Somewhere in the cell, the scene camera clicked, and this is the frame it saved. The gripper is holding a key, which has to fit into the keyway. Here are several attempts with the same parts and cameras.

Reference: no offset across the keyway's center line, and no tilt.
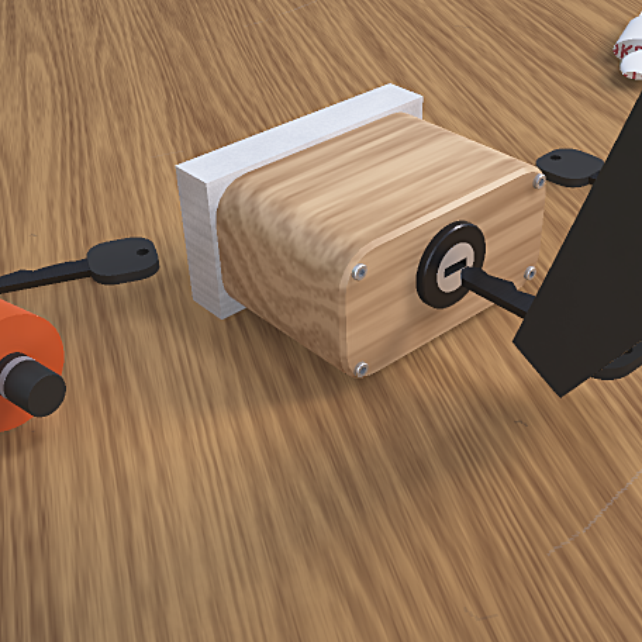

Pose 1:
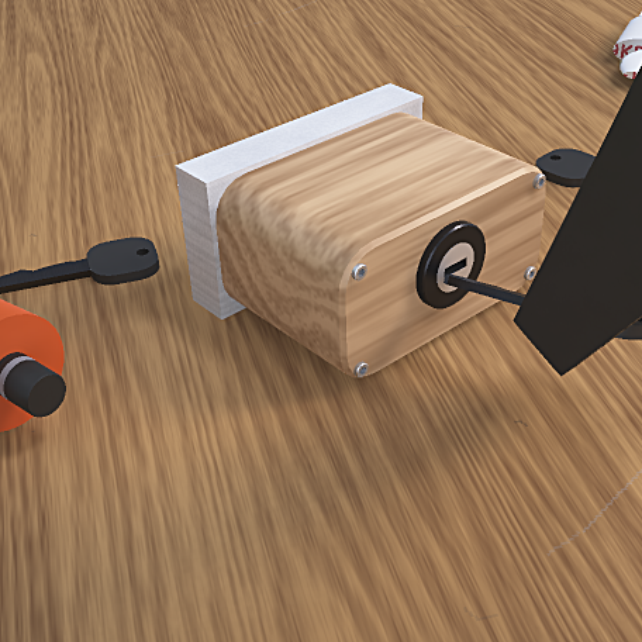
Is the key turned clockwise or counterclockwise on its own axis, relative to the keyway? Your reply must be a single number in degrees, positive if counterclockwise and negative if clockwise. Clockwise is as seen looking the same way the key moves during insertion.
-28
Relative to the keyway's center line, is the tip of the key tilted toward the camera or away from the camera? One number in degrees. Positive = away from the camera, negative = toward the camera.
-1
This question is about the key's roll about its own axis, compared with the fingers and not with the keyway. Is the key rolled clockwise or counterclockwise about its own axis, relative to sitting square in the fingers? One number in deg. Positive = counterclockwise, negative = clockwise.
-28
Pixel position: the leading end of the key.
(447, 278)
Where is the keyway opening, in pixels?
(455, 267)
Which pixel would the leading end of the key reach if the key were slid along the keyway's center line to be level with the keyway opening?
(446, 277)
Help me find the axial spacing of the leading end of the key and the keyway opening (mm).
0 mm

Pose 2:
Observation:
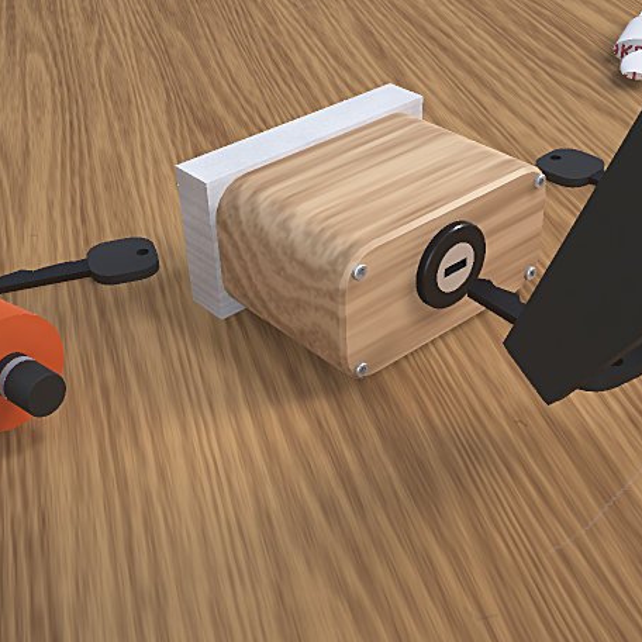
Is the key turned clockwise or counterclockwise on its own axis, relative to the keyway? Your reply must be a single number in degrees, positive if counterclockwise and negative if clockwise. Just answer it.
0
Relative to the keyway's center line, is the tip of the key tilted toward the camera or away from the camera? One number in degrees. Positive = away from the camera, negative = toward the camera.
11
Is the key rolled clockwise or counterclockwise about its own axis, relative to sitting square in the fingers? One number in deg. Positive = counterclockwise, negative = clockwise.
9
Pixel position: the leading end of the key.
(472, 283)
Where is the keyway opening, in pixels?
(455, 267)
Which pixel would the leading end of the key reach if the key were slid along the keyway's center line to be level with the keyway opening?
(447, 269)
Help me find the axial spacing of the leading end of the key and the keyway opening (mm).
9 mm
